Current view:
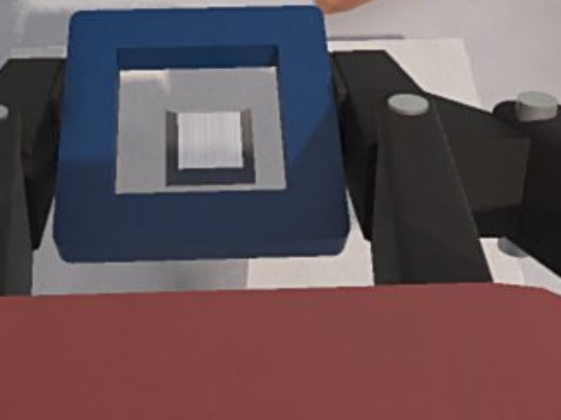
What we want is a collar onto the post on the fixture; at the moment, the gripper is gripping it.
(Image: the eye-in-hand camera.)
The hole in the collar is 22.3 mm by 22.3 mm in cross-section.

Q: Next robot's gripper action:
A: It's lined up and straight, so guide it straight on.
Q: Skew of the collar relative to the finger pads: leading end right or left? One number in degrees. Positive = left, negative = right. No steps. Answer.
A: 0
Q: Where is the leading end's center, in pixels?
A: (199, 136)
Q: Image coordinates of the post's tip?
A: (209, 139)
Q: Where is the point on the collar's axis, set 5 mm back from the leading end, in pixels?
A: (199, 116)
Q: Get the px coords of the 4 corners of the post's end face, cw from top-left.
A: (177, 113), (239, 112), (242, 166), (178, 168)
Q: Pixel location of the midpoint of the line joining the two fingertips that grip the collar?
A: (198, 96)
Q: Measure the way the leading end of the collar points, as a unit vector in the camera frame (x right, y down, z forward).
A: [0.00, 0.56, 0.83]
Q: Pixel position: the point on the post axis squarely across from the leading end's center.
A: (209, 135)
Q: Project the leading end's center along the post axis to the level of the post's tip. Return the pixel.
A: (199, 140)
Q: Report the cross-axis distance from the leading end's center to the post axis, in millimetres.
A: 1.4 mm
